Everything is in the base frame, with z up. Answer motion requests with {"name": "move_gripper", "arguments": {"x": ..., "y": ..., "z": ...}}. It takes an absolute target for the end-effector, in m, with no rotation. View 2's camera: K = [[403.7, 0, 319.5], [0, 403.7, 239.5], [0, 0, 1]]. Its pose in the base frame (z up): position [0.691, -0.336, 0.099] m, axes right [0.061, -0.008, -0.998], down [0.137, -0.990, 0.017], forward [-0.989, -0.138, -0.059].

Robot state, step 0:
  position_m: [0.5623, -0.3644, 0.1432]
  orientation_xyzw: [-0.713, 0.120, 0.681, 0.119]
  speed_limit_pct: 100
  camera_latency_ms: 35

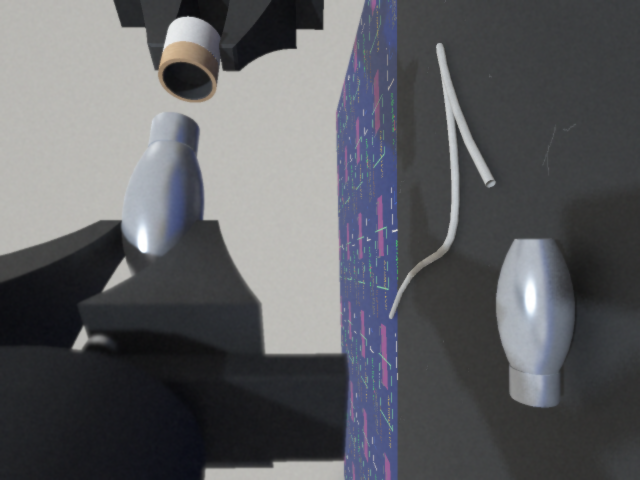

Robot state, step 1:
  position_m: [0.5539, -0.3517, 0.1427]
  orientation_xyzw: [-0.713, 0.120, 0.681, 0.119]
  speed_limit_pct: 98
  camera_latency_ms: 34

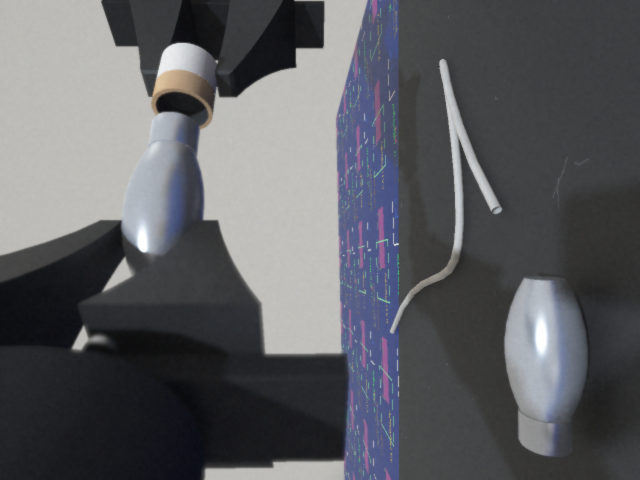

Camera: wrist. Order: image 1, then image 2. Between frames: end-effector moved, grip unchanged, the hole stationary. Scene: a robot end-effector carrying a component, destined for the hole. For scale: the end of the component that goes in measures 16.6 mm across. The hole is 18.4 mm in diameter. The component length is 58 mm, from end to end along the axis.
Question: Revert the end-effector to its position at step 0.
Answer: {"name": "move_gripper", "arguments": {"x": 0.5623, "y": -0.3644, "z": 0.1432}}

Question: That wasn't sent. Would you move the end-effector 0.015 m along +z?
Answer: {"name": "move_gripper", "arguments": {"x": 0.5539, "y": -0.3517, "z": 0.1577}}
